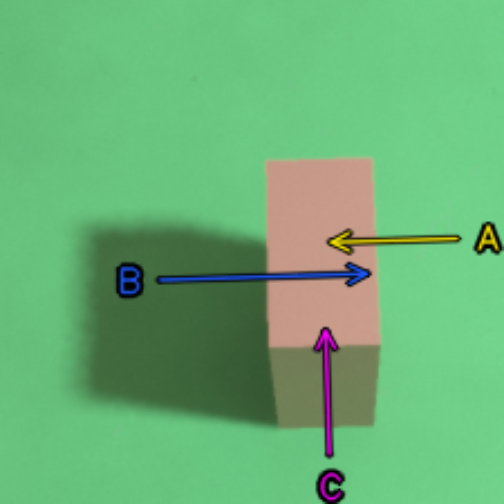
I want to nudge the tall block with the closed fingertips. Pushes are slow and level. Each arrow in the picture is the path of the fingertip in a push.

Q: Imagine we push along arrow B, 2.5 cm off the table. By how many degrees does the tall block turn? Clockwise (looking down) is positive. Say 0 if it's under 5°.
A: 60
